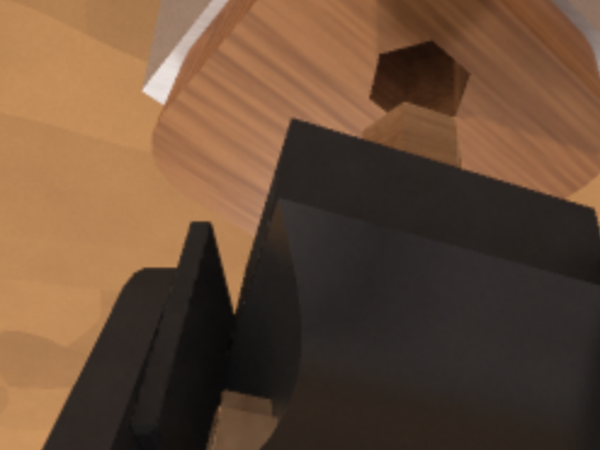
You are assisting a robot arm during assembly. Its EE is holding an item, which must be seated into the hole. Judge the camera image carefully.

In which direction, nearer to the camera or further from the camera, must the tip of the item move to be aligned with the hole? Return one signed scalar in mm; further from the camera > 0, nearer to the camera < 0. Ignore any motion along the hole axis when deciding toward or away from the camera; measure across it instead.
-1.4
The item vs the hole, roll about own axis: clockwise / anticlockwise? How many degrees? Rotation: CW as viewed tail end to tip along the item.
Anticlockwise, 23 degrees
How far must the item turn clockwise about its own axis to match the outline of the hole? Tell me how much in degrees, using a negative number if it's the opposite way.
23
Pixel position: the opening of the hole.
[418, 86]
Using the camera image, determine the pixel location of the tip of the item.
[412, 143]
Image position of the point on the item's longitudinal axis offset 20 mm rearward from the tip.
[410, 258]
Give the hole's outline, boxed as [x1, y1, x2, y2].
[370, 41, 468, 126]
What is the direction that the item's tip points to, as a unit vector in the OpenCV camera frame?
[0.03, -0.73, 0.68]
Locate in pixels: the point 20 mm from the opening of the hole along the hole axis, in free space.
[417, 184]
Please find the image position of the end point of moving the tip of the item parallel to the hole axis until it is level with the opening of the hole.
[413, 95]
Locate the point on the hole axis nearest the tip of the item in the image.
[418, 134]
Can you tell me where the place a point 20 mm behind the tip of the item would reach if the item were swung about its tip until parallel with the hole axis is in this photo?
[410, 258]
